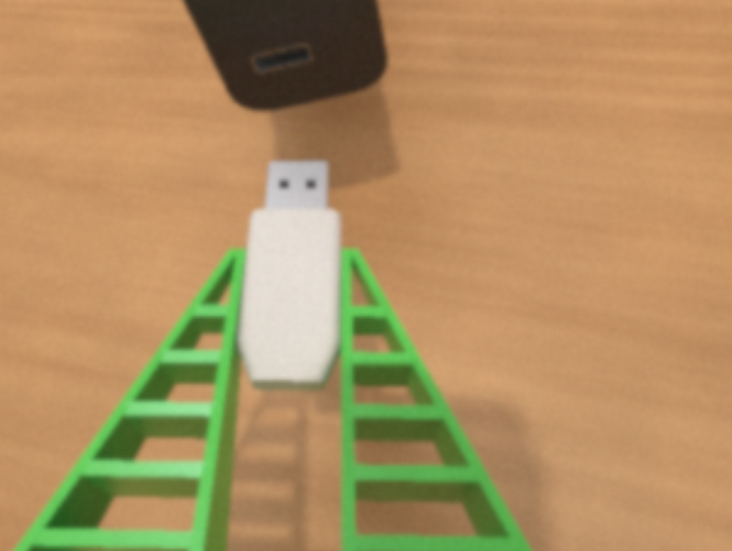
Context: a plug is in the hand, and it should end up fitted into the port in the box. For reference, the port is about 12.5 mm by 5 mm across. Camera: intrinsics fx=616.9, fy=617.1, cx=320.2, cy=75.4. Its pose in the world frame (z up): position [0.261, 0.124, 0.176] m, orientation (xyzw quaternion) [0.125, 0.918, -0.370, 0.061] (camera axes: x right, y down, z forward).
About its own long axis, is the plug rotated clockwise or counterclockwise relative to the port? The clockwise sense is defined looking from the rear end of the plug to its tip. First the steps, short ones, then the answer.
Across its tip, its midline runs from (269, 166) to (328, 166)
Matched to the port, that would run from (270, 169) to (327, 163)
So it's rolled about 10° clockwise
Answer: clockwise
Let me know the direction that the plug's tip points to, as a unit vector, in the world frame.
[-0.21, -0.98, -0.01]
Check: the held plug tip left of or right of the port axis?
right
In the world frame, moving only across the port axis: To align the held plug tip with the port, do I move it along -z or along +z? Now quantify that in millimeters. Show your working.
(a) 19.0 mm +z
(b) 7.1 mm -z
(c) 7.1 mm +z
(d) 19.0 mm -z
Move right ≈ -1.3 mm, along [-0.98, 0.07, -0.17]
Move farther from the camera ≈ -7.0 mm, along [0.17, -0.01, -0.98]
z: -1.3 × -0.17 + -7.0 × -0.98 = 7.1 mm
Answer: c
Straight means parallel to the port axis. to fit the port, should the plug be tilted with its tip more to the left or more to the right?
left
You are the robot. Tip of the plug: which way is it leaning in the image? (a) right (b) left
a
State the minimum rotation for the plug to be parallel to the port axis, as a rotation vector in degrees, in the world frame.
[0, 0, 8]
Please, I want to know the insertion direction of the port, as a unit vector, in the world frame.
[-0.07, -1.00, 0.00]
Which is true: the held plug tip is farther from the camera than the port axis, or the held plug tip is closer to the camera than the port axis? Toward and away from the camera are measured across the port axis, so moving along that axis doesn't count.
farther
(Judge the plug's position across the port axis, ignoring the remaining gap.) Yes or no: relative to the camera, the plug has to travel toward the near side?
Yes
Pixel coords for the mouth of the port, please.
(281, 58)
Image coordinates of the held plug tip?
(299, 166)
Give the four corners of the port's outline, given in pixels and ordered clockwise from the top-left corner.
(252, 57), (306, 44), (311, 59), (258, 72)
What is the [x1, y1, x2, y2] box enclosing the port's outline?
[252, 44, 311, 72]
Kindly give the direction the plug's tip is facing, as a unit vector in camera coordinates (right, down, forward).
[0.02, -0.73, 0.68]
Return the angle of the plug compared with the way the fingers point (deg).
0
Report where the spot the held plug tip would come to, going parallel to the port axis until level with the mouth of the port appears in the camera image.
(289, 79)
